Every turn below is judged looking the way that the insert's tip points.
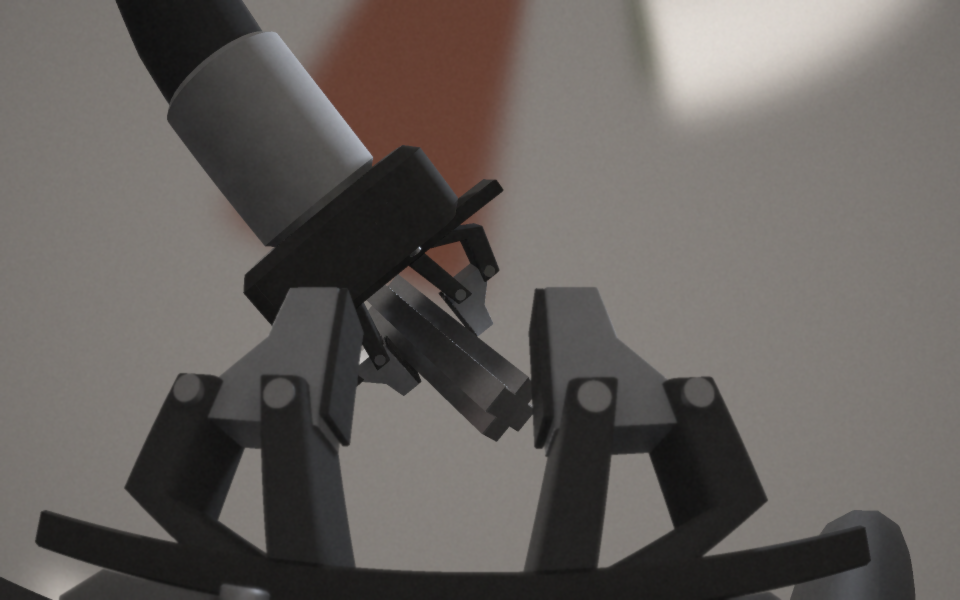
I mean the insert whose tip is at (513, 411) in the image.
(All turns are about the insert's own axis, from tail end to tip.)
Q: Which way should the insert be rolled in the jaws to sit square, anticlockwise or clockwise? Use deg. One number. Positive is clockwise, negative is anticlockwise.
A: -7.3
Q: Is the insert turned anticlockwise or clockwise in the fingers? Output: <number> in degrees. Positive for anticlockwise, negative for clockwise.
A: -7.3
